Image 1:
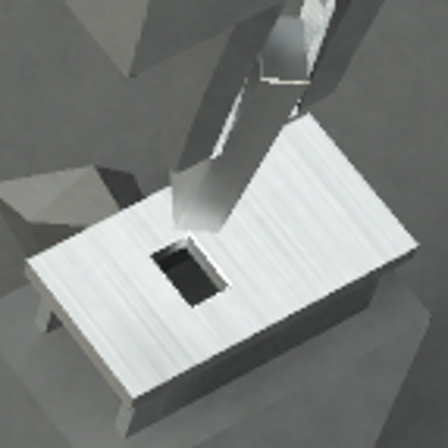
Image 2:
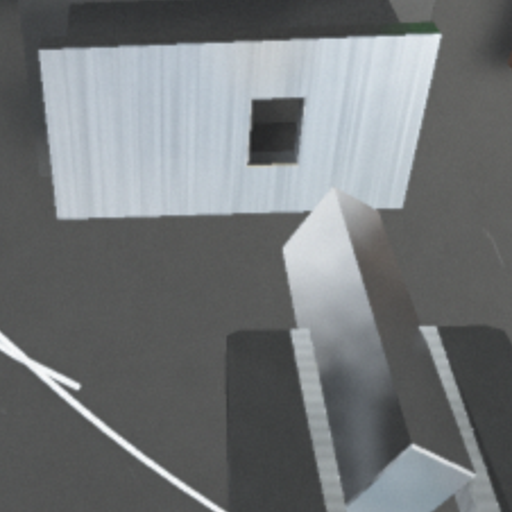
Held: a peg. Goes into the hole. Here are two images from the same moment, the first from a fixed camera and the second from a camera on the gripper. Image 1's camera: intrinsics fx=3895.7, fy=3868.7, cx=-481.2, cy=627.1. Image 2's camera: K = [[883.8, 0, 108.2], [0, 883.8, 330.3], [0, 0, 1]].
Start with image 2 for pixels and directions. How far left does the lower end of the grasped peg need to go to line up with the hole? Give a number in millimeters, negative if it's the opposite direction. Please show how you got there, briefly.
Leading end at (329, 229), hole at (275, 133)
Gap along the axis ≈ 24.4 mm
Pushed straight in, it lands at (303, 133)
Its miss has a component of 27.0 px right
Scale that way ≈ 6.58 px/mm
Offset = 27.0 / 6.58 = 4.1 mm
=> 4.1
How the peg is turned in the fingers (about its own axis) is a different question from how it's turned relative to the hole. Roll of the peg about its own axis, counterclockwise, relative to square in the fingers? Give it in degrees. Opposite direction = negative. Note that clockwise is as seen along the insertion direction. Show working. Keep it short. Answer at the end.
Across its leading end, its midline runs from (304, 258) to (355, 197)
Square in the fingers, that would run from (325, 263) to (333, 192)
So it's rolled about 31° clockwise
=> -31
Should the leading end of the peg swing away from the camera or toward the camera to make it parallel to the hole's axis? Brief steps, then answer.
If it were straight, the peg would be seen about 39° from end-on
It's seen about 32° from end-on
Its tail end leans 39 - 32 = 7° toward the camera, so its leading end points away from the camera
=> Toward
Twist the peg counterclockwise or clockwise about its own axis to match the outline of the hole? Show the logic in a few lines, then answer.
Across its leading end, its midline runs from (304, 258) to (355, 197)
Matched to the hole, that would run from (325, 263) to (334, 192)
So it's rolled about 31° clockwise
=> Counterclockwise
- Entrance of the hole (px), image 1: (190, 269)
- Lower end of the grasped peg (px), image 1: (194, 201)
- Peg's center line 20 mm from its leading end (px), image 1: (229, 140)
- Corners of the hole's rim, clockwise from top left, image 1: (149, 254), (189, 233), (230, 285), (191, 306)
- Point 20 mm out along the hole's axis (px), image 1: (211, 205)
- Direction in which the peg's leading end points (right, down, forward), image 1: [-0.11, 0.37, 0.92]
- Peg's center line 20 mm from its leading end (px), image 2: (353, 315)
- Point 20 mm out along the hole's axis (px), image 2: (293, 209)
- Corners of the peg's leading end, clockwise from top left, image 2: (333, 184), (378, 209), (326, 270), (282, 247)
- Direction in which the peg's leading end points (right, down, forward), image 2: [0.06, -0.61, 0.79]
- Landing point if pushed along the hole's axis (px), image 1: (168, 280)
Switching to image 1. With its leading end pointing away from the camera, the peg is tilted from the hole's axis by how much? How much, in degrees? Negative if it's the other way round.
3
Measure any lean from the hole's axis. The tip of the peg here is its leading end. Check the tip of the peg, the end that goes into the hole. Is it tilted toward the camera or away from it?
Away from it
